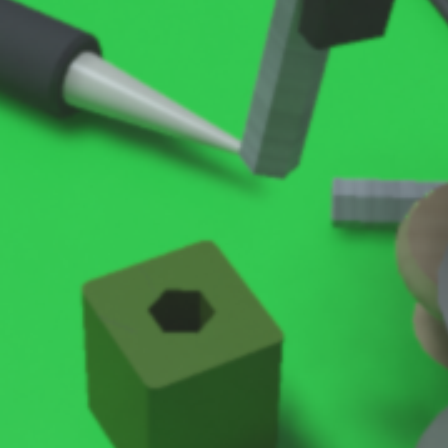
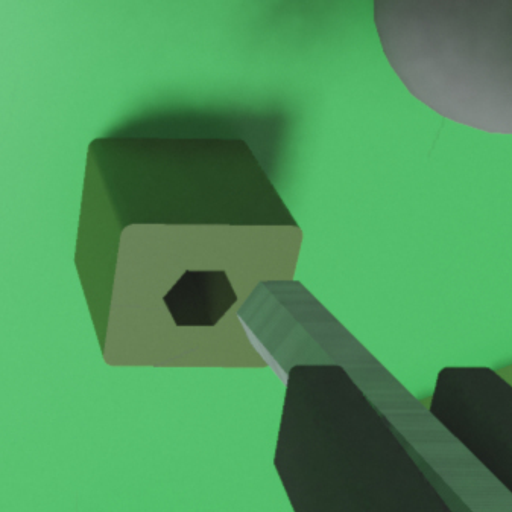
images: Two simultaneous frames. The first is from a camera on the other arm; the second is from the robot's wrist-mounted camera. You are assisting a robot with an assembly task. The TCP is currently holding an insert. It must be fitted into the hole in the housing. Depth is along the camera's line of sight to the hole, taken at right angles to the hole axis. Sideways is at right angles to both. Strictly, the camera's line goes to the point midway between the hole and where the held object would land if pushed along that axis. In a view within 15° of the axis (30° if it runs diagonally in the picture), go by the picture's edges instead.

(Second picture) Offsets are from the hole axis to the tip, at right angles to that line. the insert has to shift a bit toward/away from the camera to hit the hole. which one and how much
away, 11.3 mm
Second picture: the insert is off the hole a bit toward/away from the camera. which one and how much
toward, 11.3 mm
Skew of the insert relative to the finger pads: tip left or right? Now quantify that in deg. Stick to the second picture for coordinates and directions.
2° left
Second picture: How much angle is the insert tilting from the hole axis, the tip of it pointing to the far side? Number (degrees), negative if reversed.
7
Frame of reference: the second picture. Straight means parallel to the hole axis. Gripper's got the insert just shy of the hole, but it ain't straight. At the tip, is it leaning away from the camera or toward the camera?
Away
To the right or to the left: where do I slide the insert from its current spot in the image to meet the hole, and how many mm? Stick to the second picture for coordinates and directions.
To the left, 7.1 mm
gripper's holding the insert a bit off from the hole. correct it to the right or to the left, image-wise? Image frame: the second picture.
to the left
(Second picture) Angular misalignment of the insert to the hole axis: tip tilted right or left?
left
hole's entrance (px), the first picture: (181, 311)
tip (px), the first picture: (268, 162)
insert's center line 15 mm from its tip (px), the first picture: (290, 74)
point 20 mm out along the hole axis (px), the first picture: (181, 209)
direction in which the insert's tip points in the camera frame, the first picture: [-0.22, 0.68, 0.70]
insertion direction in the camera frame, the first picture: [-0.06, 0.66, 0.75]
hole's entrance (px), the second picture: (200, 298)
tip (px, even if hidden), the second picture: (273, 310)
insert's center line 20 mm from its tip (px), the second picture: (346, 392)
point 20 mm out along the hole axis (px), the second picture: (240, 387)
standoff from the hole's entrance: 2.37 cm
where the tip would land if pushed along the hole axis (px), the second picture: (219, 210)
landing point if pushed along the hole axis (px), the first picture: (262, 283)
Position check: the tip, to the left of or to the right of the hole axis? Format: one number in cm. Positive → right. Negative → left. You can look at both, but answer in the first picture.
1.17
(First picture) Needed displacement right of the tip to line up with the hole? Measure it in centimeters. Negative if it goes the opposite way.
-1.17
